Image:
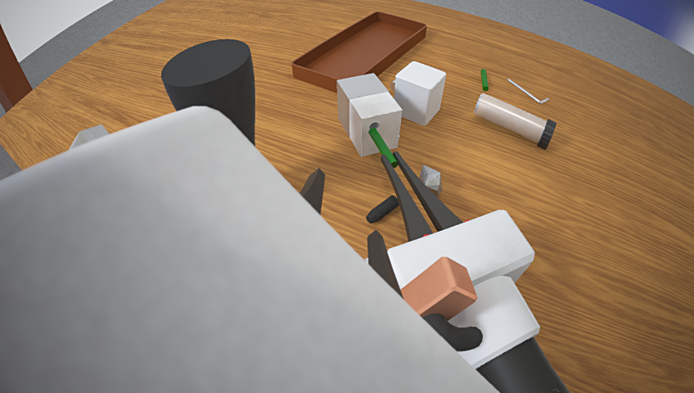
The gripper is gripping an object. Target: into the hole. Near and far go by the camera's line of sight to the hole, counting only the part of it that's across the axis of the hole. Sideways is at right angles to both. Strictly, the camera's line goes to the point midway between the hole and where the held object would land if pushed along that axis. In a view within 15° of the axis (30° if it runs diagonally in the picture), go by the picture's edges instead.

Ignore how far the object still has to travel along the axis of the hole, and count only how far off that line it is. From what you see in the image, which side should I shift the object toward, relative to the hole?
The right
